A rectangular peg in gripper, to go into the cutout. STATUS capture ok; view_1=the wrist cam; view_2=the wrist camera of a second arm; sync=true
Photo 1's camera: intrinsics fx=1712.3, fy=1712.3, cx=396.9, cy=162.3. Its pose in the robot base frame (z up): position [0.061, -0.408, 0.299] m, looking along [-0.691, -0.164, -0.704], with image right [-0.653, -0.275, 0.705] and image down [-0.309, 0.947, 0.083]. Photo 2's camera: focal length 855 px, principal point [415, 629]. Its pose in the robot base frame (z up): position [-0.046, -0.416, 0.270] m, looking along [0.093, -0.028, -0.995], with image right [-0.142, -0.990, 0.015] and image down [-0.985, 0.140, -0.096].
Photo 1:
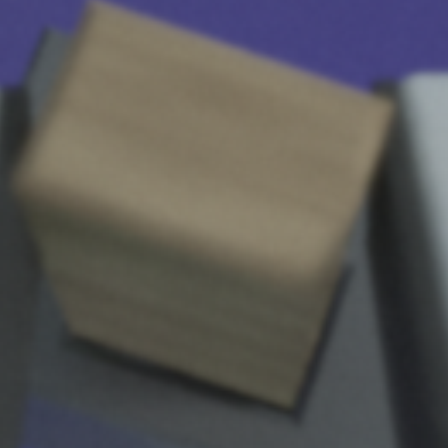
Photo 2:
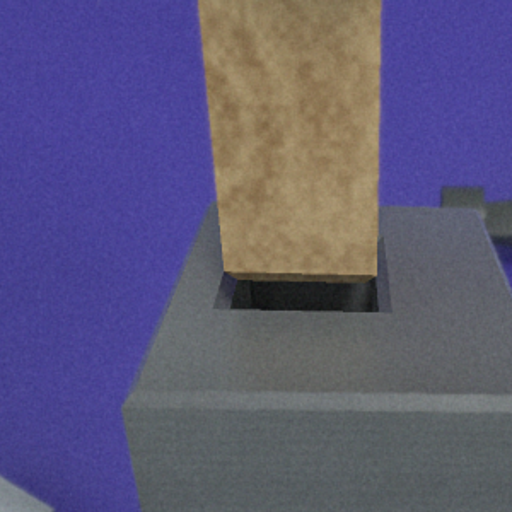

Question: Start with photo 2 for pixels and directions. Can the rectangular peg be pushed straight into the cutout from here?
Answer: Yes. It's lined up and straight, so guide it straight in.
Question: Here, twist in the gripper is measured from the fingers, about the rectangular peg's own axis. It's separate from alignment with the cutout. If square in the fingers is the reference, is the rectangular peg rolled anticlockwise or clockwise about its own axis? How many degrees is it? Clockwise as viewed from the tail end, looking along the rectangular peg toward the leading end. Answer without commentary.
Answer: 21° clockwise
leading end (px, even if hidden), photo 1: [207, 302]
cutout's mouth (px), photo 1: [208, 305]
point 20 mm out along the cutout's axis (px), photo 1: [207, 236]
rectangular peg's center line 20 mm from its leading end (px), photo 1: [206, 231]
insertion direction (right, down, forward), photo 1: [-0.10, 0.27, 0.96]
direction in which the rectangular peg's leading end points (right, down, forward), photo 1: [-0.10, 0.27, 0.96]
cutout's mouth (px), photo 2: [307, 267]
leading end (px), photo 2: [305, 249]
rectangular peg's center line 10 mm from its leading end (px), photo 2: [299, 88]
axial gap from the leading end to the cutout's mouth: 1 mm
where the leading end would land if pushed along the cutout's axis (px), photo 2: [306, 267]
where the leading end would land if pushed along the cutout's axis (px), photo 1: [207, 306]
